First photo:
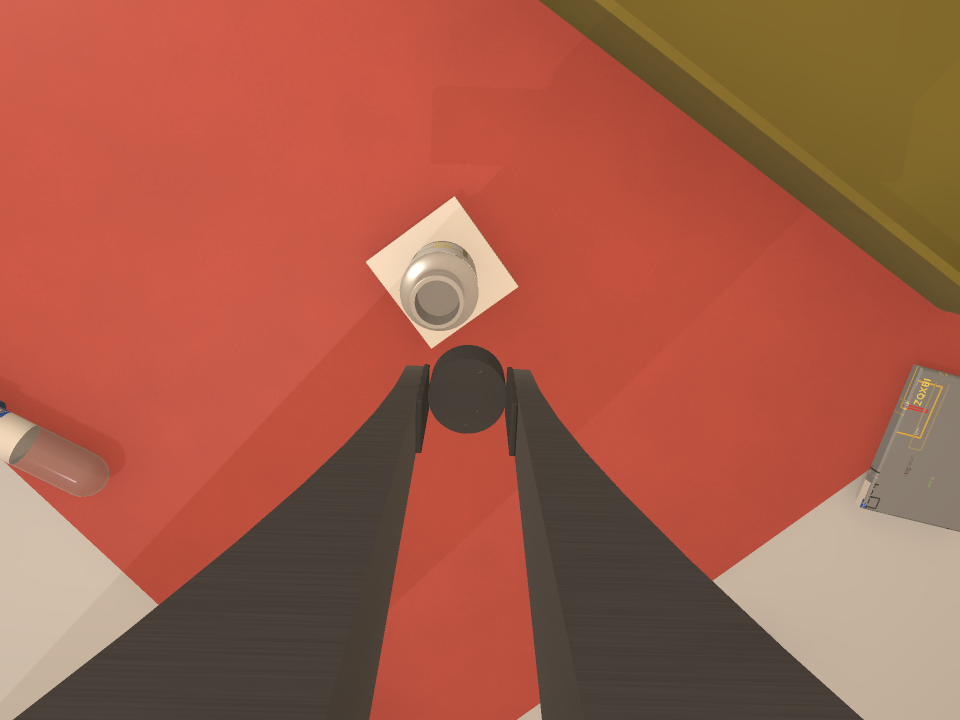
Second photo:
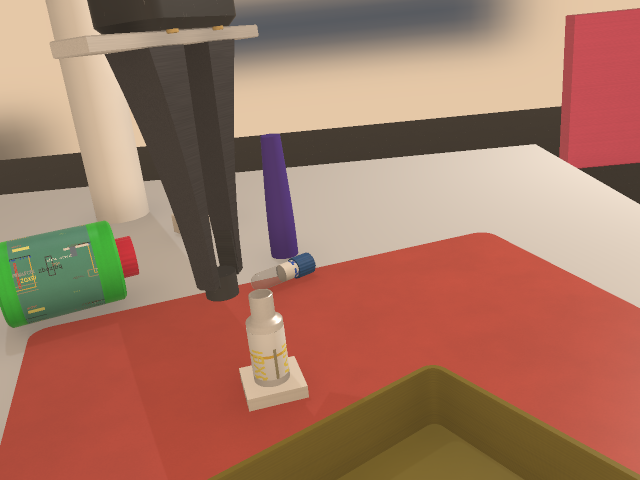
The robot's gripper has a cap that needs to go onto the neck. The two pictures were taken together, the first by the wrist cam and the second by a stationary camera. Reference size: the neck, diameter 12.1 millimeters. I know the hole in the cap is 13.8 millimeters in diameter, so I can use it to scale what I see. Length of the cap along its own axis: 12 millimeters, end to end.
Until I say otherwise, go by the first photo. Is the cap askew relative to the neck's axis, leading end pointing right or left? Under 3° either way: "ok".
ok
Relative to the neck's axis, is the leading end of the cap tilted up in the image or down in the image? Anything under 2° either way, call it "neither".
neither
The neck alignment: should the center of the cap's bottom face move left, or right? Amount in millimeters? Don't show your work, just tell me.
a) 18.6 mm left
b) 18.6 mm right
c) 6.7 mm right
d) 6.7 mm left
d
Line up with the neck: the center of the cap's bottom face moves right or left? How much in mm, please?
6.7 mm left
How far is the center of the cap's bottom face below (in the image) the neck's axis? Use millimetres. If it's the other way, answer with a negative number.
+17.3
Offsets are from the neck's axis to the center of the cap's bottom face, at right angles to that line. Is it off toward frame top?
No
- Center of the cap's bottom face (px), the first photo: [468, 380]
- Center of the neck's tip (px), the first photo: [437, 302]
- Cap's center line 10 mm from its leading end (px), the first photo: [467, 393]
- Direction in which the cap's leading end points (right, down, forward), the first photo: [-0.01, -0.26, 0.96]
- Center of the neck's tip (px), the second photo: [260, 293]
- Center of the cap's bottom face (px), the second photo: [222, 294]
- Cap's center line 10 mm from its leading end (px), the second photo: [219, 276]
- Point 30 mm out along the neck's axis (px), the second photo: [252, 237]
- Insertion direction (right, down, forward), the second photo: [0.09, 0.93, 0.35]
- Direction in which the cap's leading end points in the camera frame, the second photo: [0.10, 0.94, 0.32]
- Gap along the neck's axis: 1.4 mm
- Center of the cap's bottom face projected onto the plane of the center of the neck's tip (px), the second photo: [223, 297]
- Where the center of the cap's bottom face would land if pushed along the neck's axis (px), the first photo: [468, 378]
